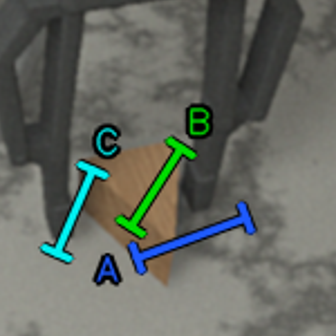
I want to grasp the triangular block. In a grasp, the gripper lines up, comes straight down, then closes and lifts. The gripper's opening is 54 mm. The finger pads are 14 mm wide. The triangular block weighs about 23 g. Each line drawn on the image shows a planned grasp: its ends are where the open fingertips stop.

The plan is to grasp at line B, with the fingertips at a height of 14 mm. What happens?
A finger hits the triangular block on the way in.
